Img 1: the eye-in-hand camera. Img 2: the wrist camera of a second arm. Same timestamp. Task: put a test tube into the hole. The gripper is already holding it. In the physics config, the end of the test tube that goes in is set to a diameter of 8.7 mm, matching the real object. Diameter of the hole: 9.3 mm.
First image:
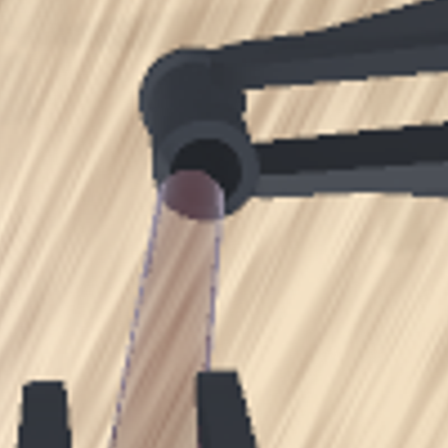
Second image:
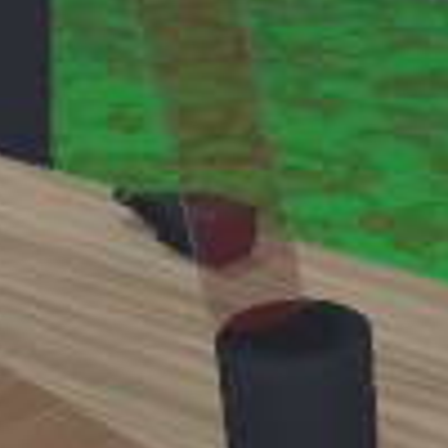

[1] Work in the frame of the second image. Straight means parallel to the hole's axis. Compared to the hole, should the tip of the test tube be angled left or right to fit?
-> Left.
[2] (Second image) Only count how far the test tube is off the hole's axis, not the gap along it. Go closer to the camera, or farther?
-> Closer.
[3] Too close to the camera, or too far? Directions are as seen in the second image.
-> Too far.
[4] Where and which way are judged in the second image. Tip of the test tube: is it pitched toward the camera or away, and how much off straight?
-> Toward, 7°
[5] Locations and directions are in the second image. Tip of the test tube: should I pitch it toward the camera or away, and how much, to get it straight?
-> Away, 7°
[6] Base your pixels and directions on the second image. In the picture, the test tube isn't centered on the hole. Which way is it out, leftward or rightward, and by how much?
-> Leftward, 2.9 mm
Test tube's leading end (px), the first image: [190, 197]
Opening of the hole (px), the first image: [206, 172]
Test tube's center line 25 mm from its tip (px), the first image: [177, 294]
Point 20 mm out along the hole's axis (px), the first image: [216, 223]
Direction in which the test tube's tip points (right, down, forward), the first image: [0.16, -0.43, 0.89]
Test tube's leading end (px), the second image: [258, 314]
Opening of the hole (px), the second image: [292, 330]
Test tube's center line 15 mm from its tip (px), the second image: [221, 152]
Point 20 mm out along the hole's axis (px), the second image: [273, 109]
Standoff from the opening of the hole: 0.8 mm
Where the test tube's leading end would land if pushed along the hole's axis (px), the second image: [258, 321]
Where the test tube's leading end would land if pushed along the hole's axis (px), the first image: [190, 195]
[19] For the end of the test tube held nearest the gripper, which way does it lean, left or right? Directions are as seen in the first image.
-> left
